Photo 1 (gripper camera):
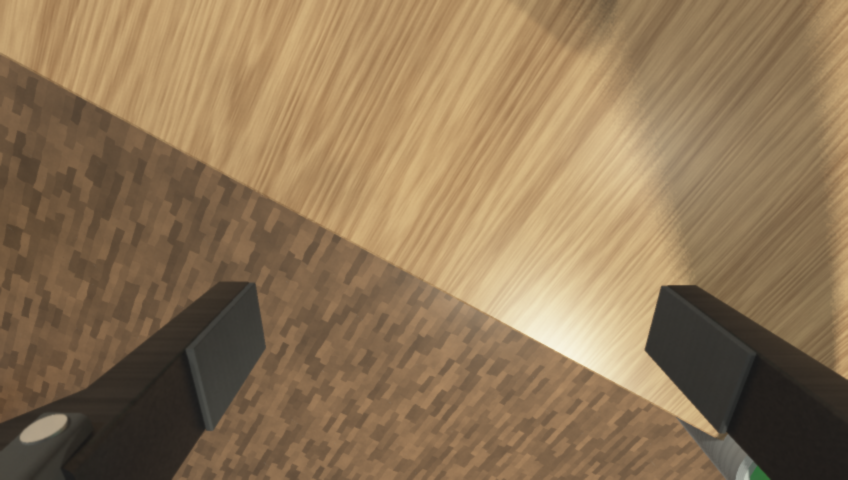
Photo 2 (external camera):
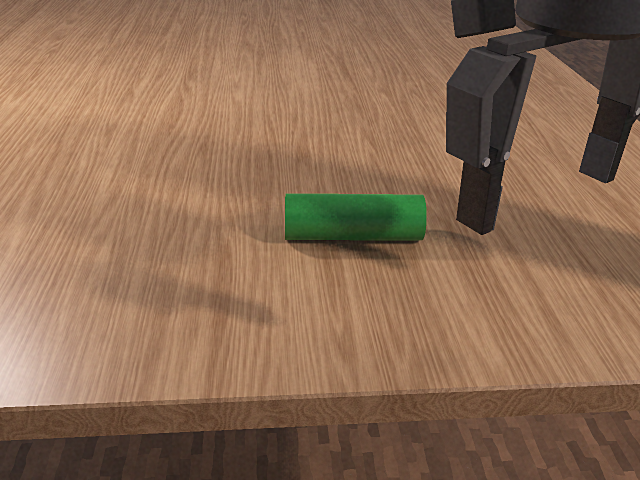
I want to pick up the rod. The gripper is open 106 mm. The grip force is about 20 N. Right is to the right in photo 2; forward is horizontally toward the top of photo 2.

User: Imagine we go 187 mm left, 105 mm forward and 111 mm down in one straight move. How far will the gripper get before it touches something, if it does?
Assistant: About 176 mm
